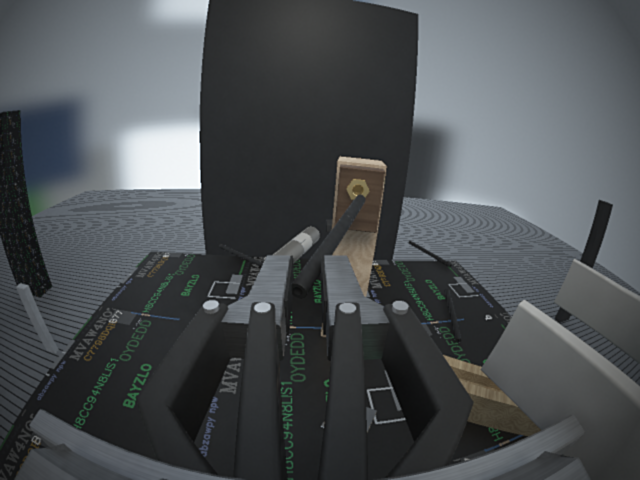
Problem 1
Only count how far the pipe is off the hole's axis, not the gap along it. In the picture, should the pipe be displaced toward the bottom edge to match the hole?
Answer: No
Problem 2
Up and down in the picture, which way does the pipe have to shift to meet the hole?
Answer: Up
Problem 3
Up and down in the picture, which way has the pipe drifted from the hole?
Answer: Down
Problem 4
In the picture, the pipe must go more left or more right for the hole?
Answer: More left
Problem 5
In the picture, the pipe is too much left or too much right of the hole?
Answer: Too much right
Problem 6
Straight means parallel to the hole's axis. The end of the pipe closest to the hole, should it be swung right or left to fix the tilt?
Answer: It should be swung left.
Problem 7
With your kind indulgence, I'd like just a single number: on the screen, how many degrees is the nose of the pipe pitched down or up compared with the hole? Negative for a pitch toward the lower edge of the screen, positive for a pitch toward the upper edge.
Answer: +6°
